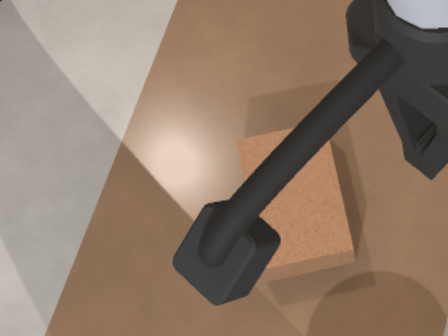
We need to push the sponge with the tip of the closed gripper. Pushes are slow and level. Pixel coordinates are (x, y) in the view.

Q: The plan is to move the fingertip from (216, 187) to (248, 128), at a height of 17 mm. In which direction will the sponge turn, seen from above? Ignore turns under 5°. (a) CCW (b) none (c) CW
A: c
